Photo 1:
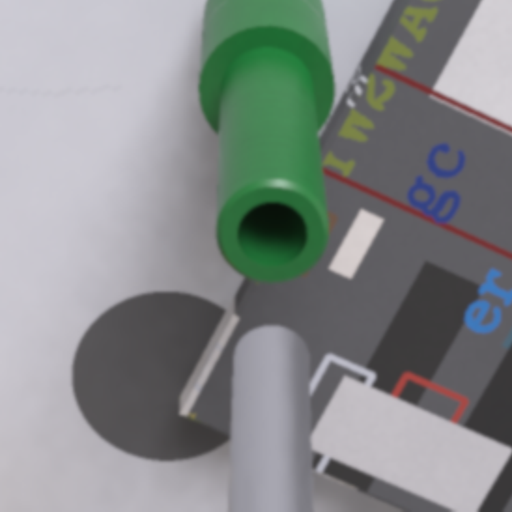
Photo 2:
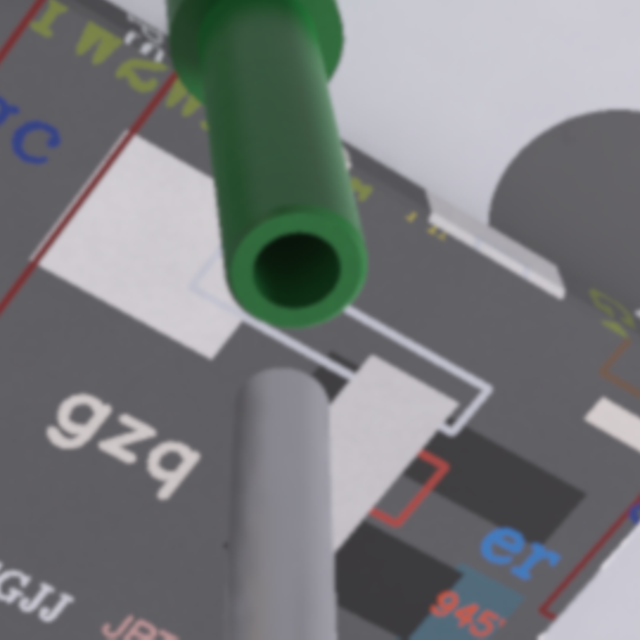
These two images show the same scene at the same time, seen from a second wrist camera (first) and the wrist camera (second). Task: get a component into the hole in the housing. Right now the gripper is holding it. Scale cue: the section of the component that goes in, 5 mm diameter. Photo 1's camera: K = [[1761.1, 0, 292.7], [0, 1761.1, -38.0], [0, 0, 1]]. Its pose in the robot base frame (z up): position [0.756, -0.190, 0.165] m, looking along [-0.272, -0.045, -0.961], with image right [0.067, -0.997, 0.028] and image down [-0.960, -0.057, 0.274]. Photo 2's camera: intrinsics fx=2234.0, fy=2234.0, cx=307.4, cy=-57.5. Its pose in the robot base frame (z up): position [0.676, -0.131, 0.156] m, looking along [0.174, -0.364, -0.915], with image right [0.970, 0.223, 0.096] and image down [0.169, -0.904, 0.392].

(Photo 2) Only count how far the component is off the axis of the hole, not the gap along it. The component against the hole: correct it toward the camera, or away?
away
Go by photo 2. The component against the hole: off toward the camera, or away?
toward the camera
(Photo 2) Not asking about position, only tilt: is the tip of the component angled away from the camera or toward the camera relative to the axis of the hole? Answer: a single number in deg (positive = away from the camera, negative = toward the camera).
3
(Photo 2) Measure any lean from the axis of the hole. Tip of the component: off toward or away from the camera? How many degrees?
Away, 3°
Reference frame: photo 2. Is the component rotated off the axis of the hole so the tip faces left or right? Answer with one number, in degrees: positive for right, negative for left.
5
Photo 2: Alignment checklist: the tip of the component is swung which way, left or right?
right
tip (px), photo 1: (271, 357)
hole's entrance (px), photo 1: (272, 234)
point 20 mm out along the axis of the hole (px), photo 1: (277, 368)
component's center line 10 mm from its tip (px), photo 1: (270, 451)
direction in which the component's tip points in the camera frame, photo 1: [-0.01, -0.36, 0.93]
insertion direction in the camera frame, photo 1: [-0.03, -0.27, 0.96]
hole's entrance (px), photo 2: (296, 270)
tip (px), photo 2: (281, 409)
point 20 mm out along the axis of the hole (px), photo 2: (333, 482)
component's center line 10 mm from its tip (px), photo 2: (280, 526)
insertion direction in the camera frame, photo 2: [-0.10, -0.39, 0.92]
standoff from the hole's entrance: 15 mm
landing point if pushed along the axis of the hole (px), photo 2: (259, 262)
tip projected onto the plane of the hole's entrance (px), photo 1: (268, 261)
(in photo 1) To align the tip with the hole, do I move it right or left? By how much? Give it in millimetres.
0 mm
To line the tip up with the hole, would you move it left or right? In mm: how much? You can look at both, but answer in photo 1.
0 mm
